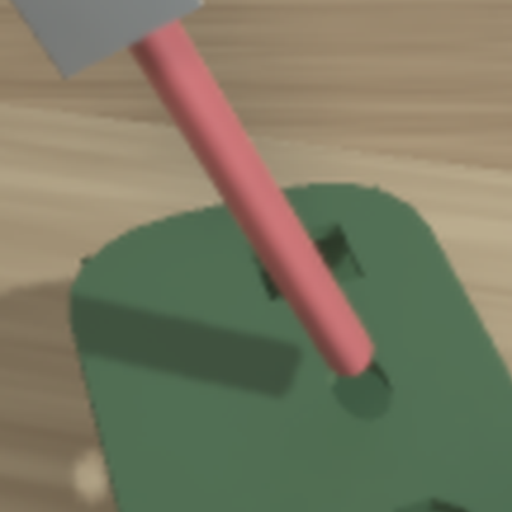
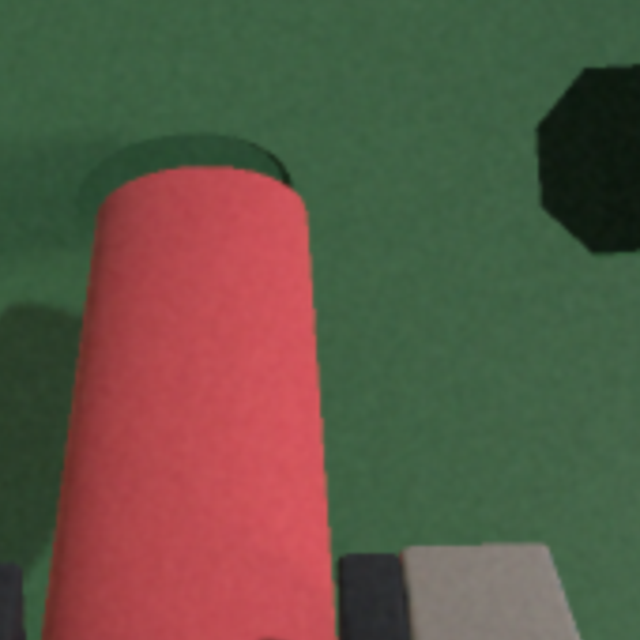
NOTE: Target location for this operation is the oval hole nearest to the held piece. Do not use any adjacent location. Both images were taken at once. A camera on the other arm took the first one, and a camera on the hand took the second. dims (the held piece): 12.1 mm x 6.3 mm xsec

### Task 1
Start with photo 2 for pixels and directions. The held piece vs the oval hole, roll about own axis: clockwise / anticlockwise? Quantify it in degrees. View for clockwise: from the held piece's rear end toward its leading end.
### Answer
0.0°
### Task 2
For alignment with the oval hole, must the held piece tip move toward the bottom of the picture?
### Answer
No
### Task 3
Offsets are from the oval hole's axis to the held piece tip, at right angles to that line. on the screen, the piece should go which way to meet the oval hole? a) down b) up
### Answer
b
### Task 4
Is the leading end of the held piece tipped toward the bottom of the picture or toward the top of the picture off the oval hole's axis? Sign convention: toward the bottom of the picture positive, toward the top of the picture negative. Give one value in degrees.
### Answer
-17.8
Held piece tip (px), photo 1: (347, 350)
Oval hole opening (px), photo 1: (360, 385)
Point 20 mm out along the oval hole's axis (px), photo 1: (342, 269)
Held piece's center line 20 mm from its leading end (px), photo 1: (272, 228)
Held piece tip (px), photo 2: (201, 218)
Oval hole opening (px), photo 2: (185, 195)
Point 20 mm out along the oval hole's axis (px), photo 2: (260, 217)
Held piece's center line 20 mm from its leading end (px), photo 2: (196, 366)
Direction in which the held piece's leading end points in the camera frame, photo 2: [0.01, -0.22, 0.98]
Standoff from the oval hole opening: 0.0063 m
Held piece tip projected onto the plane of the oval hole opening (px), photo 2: (180, 211)
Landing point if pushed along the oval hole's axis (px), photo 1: (353, 385)
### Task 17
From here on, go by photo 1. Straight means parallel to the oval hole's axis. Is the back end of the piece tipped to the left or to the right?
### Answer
left
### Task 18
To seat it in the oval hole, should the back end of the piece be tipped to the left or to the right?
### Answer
right
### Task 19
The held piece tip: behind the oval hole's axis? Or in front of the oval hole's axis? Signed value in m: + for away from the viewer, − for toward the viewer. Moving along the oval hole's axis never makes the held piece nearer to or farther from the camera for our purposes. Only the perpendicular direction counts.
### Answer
+0.0002
